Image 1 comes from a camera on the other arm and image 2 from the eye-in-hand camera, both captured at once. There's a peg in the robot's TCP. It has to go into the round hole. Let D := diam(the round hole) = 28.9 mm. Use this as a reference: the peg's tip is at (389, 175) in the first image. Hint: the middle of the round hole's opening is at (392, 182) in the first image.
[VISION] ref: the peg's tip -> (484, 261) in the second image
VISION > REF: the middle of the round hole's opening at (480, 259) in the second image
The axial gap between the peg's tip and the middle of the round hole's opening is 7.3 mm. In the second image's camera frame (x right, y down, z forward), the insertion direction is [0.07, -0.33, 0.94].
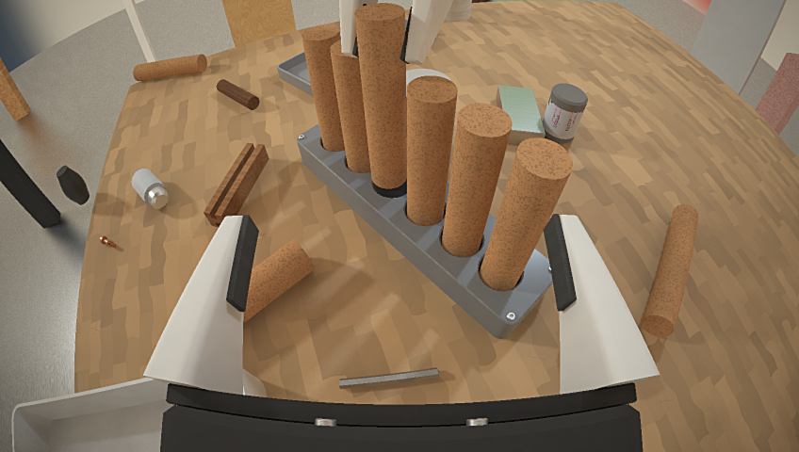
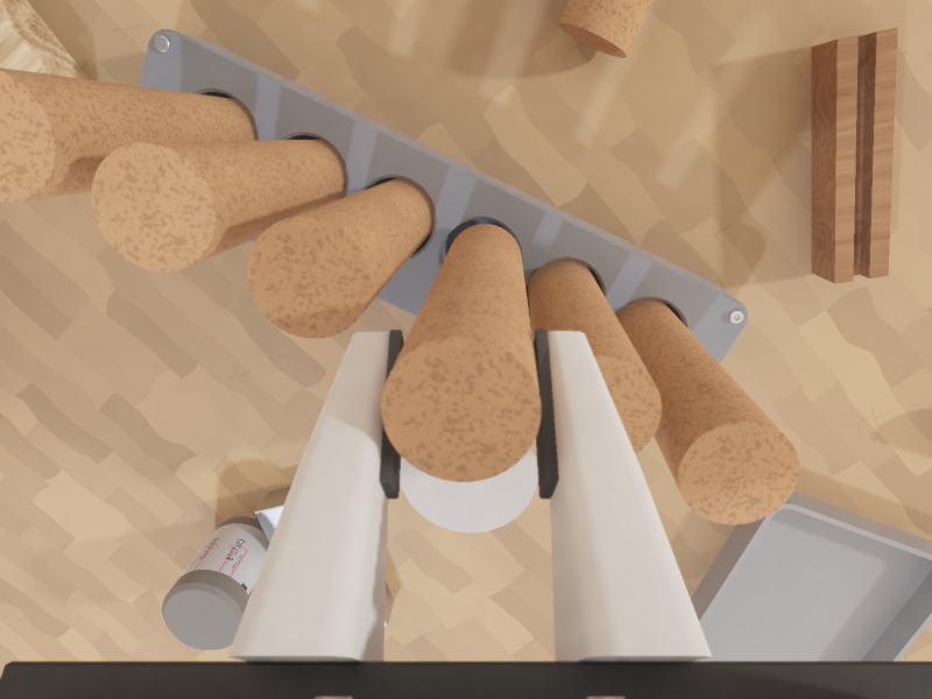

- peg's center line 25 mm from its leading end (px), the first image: (387, 150)
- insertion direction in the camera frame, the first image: [0.01, 0.58, 0.81]
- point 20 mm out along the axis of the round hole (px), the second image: (477, 270)
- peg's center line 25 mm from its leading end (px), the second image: (482, 276)
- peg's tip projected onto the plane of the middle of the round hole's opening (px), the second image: (485, 257)
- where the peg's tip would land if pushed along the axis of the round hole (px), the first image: (389, 182)

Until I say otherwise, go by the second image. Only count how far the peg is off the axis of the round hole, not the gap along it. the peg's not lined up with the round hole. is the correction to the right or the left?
to the left

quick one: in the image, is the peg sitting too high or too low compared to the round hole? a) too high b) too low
a

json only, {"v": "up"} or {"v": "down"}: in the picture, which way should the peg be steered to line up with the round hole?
{"v": "down"}

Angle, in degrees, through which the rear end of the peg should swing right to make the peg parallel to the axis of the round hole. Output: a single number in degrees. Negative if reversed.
-1

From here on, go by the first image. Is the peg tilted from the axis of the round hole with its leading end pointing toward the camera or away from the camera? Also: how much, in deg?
0°

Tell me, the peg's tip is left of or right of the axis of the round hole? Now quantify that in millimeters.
2 mm left

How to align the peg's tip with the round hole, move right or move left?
right
